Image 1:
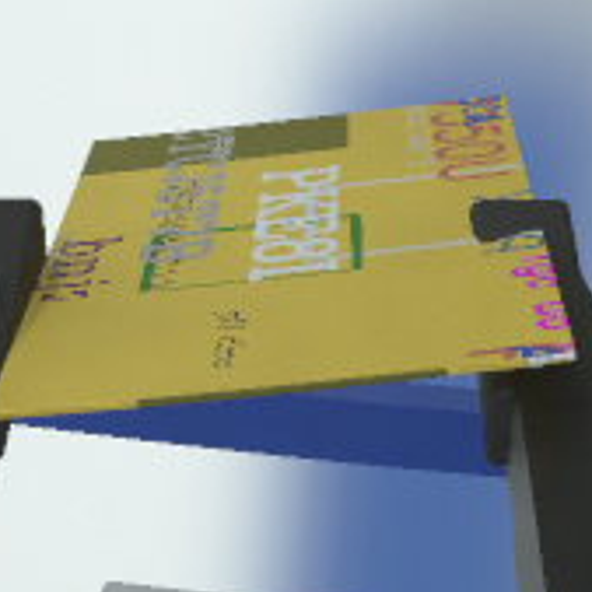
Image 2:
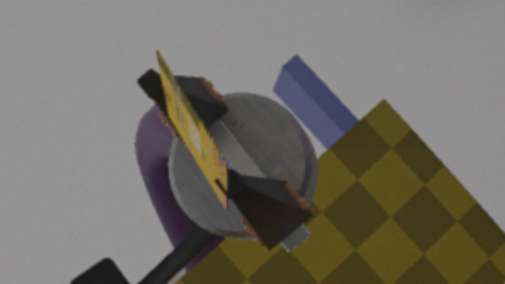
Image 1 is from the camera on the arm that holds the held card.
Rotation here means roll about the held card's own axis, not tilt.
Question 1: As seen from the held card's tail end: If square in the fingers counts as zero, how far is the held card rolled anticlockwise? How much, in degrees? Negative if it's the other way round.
7
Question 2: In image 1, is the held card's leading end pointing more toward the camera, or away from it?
away
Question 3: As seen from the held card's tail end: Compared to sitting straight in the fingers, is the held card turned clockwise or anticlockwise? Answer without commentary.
anticlockwise
